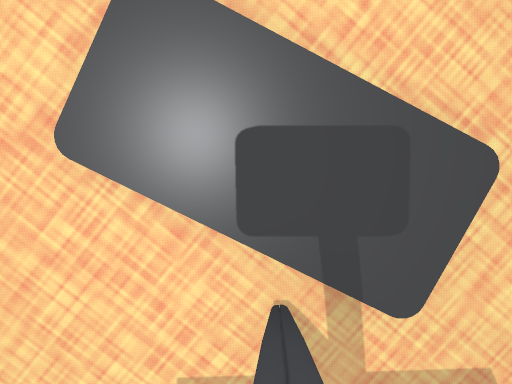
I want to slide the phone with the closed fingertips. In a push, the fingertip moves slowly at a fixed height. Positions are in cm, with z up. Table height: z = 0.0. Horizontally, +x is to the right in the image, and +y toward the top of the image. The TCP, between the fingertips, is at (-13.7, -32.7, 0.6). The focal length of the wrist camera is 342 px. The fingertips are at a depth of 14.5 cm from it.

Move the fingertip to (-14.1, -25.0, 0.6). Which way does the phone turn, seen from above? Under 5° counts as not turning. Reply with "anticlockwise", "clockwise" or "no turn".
no turn
